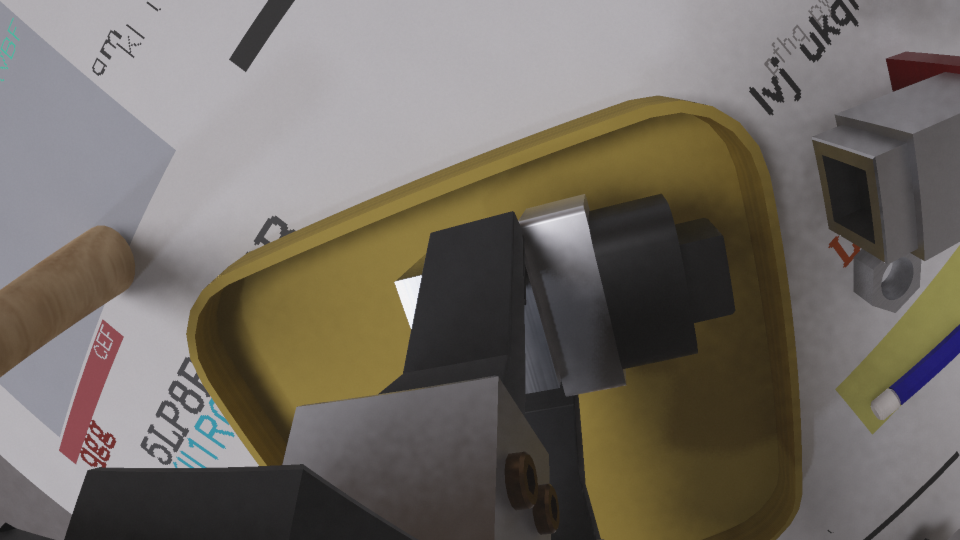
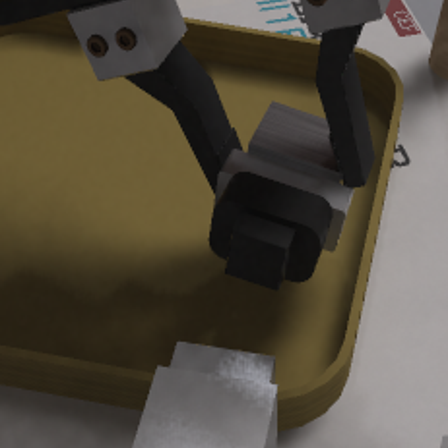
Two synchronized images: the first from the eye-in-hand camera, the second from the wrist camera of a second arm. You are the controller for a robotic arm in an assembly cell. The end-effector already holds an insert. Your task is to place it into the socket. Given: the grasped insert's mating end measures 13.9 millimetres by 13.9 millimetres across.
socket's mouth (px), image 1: [848, 198]
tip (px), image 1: [721, 262]
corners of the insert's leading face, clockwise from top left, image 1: [708, 219], [723, 236], [735, 310], [720, 285]
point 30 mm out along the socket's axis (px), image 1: [719, 254]
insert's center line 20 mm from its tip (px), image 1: [613, 287]
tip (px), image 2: [255, 261]
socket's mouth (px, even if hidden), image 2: [228, 375]
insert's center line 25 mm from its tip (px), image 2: [281, 204]
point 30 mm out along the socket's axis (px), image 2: [254, 275]
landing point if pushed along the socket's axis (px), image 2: [228, 366]
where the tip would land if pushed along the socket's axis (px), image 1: [859, 202]
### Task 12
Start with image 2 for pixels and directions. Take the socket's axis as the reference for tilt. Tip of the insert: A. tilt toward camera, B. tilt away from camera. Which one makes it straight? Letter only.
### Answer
B
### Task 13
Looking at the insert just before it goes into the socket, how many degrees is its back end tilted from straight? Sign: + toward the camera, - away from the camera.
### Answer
-9.2°
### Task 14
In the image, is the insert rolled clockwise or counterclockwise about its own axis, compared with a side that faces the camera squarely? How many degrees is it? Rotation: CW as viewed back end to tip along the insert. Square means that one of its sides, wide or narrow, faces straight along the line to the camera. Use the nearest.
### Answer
10.2° clockwise
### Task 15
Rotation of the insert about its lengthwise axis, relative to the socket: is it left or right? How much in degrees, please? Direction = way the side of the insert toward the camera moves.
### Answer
7.5° right
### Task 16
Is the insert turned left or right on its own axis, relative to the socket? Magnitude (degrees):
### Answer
7.5° right
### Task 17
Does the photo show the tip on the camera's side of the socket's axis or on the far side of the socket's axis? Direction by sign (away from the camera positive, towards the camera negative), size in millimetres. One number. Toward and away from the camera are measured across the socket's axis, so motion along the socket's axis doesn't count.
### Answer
-3
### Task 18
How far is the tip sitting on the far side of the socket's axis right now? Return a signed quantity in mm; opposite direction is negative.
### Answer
-3
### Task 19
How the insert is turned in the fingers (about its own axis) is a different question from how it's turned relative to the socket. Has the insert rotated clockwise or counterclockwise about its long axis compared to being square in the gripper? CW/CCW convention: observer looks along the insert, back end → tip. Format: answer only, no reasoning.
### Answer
counterclockwise
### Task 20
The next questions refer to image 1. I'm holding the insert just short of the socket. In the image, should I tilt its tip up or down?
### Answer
Up
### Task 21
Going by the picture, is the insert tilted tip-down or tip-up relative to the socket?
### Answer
tip-down
